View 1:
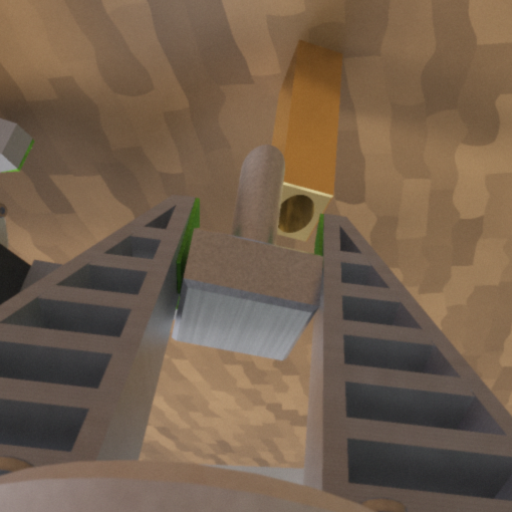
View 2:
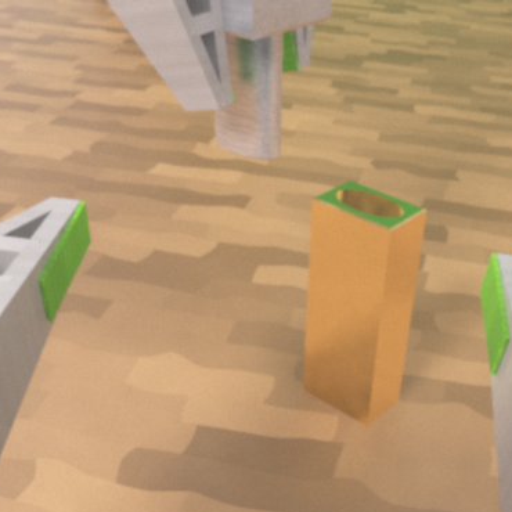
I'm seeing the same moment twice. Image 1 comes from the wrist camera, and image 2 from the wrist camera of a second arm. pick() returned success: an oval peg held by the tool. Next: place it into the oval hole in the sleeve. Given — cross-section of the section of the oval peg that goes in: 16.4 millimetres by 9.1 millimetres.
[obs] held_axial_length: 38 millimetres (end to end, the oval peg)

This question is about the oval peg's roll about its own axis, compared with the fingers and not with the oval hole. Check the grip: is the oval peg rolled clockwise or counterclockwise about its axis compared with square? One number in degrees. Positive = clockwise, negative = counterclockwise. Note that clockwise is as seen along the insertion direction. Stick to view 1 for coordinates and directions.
10
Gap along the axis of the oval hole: 0.92 cm
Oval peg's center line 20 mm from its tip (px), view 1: [251, 246]
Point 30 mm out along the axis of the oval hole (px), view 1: [283, 316]
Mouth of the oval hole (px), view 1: [294, 214]
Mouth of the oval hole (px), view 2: [369, 203]
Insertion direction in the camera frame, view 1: [0.09, -0.85, 0.52]

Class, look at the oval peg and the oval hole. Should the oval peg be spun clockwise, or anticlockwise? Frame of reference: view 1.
clockwise

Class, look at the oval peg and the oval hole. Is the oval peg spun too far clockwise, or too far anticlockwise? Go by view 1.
anticlockwise

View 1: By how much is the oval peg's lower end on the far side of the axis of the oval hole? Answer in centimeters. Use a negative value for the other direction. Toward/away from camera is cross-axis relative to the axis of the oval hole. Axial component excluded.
-2.53

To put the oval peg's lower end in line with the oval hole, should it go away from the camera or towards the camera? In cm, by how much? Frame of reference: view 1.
Away, 2.53 cm
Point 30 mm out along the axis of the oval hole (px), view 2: [383, 60]
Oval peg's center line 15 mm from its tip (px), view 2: [247, 76]
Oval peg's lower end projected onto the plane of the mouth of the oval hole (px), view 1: [267, 138]
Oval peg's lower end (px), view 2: [247, 148]
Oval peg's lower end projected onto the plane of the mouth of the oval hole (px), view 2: [248, 188]
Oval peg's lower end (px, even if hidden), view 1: [262, 170]
